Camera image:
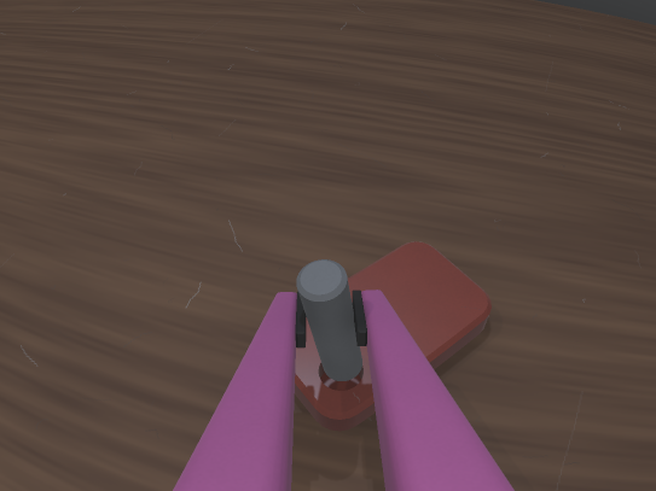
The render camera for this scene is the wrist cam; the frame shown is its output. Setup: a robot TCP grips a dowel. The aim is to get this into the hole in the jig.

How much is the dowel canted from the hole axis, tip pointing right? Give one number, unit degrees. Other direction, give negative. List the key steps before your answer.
Tip at [343, 365]
30 mm back along its center line: [331, 317]
If it were straight, that would be at [345, 311]
The difference has a component of 14.1 px left
At about 3.81 px/mm, that's 14.1 / 3.81 = 3.7 mm
Its top leans asin(3.7 / 30) = 7° that way, so its tip points right
So: 7

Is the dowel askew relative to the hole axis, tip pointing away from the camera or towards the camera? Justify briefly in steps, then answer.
If it were straight, the dowel would be seen about 29° from end-on
It's seen about 26° from end-on
Its top leans 29 - 26 = 3° towards the camera, so its tip points away from the camera
So: Away

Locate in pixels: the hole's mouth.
[341, 370]

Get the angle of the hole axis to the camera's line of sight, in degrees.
28°

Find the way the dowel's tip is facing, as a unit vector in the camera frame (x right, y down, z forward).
[0.16, 0.71, 0.69]

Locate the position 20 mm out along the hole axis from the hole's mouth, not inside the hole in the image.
[342, 337]

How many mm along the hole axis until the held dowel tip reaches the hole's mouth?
2.0 mm

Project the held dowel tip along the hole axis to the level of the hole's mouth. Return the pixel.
[343, 368]
